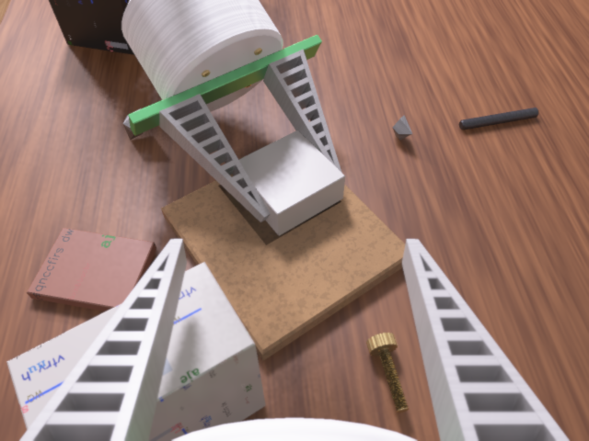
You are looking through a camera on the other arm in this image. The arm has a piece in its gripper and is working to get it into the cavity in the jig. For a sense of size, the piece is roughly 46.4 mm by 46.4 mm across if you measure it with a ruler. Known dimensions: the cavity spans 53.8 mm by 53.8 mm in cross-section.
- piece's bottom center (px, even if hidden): (289, 192)
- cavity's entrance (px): (279, 193)
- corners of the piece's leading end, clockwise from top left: (237, 185), (297, 153), (341, 198), (279, 235)
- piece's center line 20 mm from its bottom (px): (288, 170)
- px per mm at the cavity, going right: 1.7
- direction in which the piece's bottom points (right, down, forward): [0.01, 0.59, 0.81]
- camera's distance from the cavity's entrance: 30.3 cm
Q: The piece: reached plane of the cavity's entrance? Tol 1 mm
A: yes
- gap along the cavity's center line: 0.5 mm
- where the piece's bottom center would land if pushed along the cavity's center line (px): (289, 192)
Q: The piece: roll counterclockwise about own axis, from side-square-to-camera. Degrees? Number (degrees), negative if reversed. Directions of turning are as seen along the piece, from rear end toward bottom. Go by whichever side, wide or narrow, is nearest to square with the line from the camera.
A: 33
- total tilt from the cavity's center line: 1°
